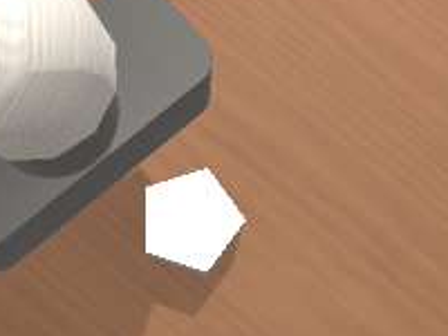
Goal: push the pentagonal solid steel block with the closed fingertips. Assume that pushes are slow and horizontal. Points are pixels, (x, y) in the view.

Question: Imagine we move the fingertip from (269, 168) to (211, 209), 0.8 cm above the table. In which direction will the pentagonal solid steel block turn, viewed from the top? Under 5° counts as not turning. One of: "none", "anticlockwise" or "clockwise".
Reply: none

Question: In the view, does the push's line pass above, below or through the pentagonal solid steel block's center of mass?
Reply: Through it

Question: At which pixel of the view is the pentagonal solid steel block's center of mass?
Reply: (190, 222)

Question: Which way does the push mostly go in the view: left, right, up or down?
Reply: left
